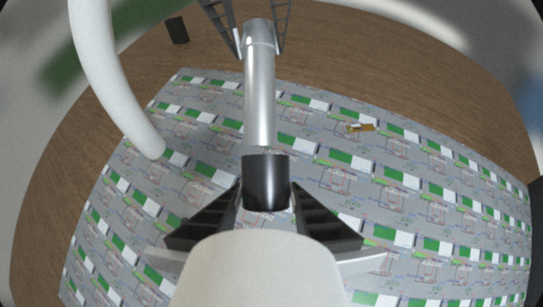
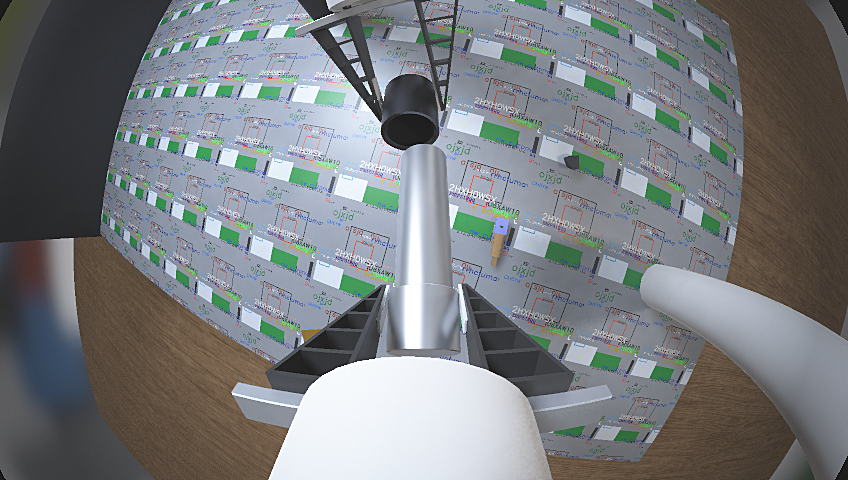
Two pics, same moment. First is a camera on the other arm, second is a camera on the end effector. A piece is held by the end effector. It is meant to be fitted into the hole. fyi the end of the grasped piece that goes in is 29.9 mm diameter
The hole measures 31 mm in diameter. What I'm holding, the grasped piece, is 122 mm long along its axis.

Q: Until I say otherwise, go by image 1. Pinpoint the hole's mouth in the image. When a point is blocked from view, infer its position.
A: (265, 156)

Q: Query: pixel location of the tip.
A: (260, 145)

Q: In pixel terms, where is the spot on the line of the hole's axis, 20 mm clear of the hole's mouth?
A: (265, 131)

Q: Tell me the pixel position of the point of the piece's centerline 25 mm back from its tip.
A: (259, 117)

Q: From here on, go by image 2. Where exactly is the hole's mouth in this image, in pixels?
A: (410, 132)

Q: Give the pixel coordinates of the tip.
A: (423, 160)

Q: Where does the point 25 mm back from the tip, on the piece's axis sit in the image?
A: (423, 189)

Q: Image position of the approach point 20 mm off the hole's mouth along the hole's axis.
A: (409, 156)

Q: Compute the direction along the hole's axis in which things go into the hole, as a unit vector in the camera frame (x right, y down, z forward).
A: [-0.01, -0.93, 0.37]

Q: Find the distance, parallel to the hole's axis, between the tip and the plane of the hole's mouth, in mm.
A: 10.6 mm

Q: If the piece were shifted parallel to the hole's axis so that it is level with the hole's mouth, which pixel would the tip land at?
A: (423, 148)

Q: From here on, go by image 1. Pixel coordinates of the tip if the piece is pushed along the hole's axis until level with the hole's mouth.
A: (260, 157)

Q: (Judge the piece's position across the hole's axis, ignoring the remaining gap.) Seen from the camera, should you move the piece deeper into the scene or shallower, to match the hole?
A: Shallower

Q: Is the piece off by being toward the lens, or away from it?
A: Away from the lens, 17.6 mm.

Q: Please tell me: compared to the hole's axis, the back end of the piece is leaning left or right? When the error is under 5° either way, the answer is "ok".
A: ok

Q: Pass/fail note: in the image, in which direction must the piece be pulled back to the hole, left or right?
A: Right

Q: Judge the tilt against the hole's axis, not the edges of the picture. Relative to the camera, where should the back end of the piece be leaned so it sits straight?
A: Away from the camera

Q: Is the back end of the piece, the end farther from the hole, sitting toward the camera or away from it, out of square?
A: Toward the camera
